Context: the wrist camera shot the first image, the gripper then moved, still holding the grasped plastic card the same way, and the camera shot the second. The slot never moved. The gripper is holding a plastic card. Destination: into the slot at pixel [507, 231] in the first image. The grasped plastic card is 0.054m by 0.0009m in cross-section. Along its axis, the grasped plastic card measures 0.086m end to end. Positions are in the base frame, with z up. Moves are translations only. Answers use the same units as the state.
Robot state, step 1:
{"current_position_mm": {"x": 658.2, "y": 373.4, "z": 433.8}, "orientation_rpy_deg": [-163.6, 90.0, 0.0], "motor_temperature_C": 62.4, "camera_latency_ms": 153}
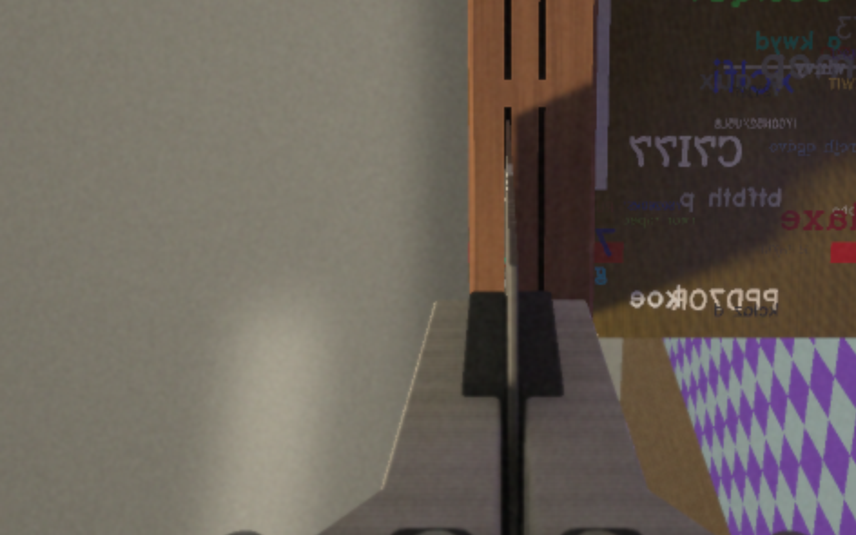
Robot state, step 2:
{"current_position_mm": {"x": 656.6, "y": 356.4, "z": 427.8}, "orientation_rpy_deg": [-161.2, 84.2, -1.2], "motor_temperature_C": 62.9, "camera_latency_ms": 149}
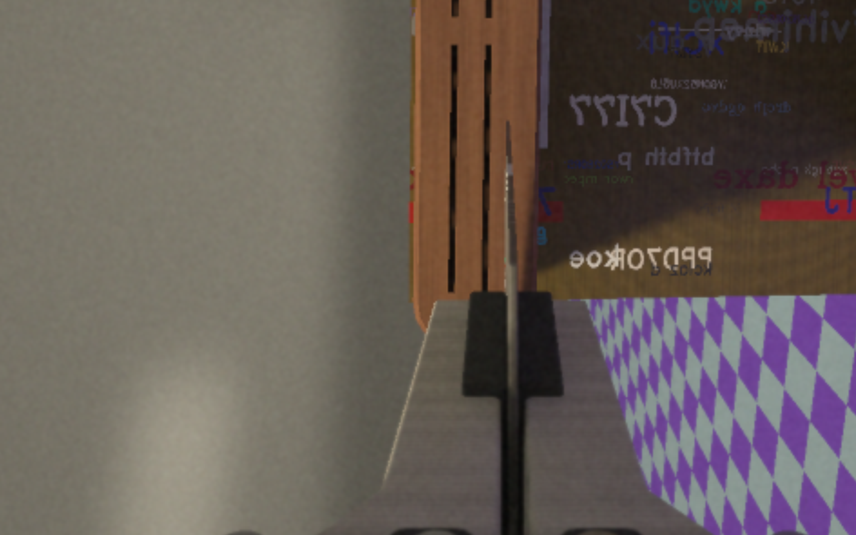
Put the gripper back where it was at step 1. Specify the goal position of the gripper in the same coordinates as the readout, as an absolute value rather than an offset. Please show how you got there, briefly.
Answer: Now at {"x": 656.6, "y": 356.4, "z": 427.8}
Move by {"x": 1.6, "y": 17.0, "z": 6.0}
x: 656.6 + 1.6 = 658.2
y: 356.4 + 17.0 = 373.4
z: 427.8 + 6.0 = 433.8
=> {"x": 658.2, "y": 373.4, "z": 433.8}
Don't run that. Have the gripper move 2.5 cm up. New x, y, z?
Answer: {"x": 656.6, "y": 356.4, "z": 452.8}
